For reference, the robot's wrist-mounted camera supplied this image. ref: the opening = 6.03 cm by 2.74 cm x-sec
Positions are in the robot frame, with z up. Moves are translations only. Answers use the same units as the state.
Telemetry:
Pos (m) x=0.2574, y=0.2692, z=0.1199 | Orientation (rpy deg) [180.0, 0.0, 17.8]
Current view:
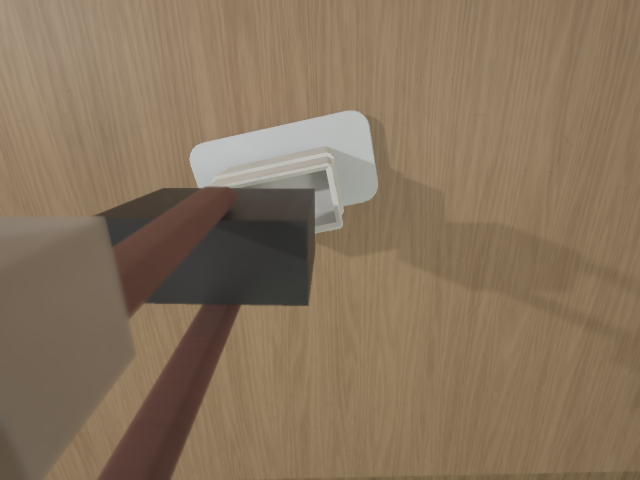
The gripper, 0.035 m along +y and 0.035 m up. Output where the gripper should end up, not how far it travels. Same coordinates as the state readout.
x=0.2574, y=0.3042, z=0.1549
